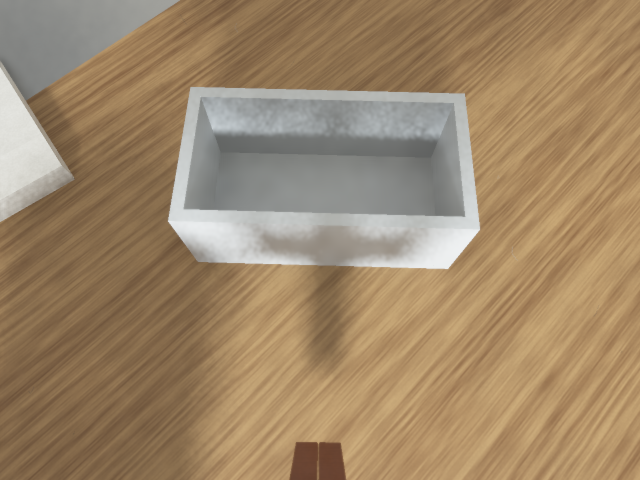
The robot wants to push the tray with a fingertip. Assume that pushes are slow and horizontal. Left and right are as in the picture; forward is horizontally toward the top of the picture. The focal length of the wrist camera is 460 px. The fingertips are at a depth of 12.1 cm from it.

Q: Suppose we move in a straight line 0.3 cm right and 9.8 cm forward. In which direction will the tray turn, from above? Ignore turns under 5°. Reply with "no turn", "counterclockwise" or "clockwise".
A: no turn

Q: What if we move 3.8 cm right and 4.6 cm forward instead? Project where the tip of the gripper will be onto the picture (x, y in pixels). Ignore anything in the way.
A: [443, 301]

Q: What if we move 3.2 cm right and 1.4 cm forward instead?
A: [433, 416]

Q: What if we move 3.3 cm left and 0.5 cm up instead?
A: [187, 474]

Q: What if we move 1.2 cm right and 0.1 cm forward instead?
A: [361, 469]

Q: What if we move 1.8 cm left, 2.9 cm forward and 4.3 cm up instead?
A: [227, 330]
